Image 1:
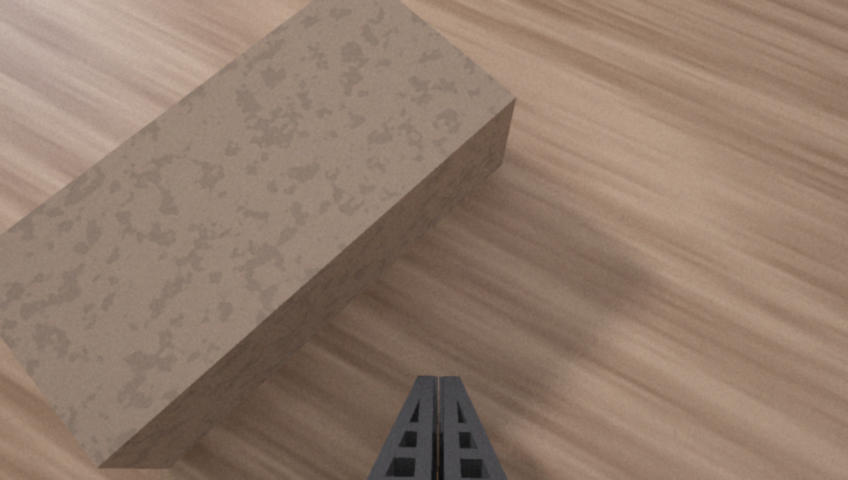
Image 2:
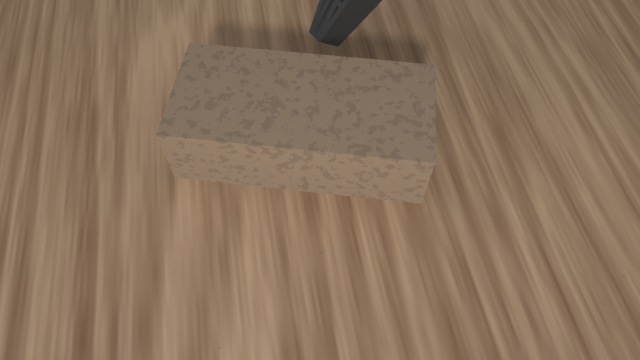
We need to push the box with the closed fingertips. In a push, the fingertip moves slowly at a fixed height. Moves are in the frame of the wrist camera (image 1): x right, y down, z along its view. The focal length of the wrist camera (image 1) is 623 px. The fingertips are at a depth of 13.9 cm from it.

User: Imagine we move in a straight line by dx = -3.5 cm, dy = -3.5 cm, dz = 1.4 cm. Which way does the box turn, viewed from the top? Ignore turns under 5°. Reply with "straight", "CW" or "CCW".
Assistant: straight
